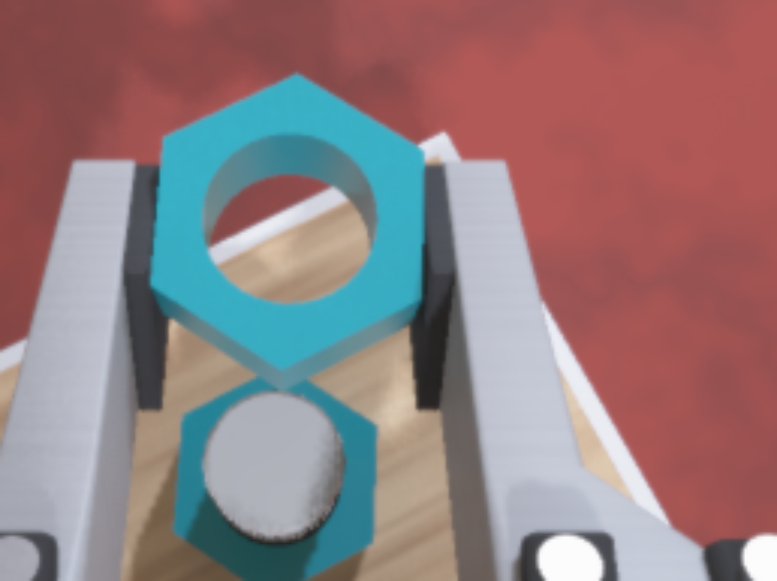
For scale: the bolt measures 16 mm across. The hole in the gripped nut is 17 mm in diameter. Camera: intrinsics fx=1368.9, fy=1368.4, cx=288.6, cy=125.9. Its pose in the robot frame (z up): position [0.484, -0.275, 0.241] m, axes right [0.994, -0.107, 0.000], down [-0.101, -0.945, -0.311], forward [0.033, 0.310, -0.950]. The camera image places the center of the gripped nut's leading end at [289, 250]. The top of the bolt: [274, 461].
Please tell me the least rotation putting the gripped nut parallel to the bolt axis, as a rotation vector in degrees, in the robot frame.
[1, 0, 0]
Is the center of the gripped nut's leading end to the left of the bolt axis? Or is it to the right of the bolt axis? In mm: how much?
Right, 1.7 mm
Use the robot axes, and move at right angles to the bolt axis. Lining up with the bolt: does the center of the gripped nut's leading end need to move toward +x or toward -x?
-x
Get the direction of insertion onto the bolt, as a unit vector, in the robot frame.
[0.00, 0.00, -1.00]
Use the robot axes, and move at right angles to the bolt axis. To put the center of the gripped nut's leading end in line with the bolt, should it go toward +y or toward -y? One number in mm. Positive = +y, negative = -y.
-20.4
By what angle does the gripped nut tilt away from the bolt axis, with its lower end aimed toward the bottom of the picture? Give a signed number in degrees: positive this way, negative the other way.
1.0
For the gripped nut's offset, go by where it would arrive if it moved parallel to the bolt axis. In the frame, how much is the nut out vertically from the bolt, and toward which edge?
20.6 mm, toward the top edge
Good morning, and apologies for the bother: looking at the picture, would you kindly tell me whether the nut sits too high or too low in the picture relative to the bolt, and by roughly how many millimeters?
Too high, by 20.6 mm
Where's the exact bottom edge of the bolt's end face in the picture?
[274, 529]
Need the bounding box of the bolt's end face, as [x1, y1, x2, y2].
[208, 394, 339, 529]
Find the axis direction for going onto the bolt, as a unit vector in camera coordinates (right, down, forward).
[0.00, 0.31, 0.95]
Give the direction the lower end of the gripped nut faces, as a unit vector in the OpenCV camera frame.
[0.00, 0.33, 0.94]
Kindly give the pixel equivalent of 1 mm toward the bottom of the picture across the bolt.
9.3
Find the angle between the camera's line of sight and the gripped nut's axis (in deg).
14.0 degrees
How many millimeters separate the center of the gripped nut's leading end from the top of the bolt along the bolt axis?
Hard to tell from nearly end-on: roughly 4 to 21 mm. A side view would settle it.
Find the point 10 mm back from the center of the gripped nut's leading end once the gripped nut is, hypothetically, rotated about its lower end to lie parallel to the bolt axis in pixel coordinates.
[289, 228]
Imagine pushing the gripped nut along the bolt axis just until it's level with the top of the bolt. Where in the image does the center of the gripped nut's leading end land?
[289, 276]
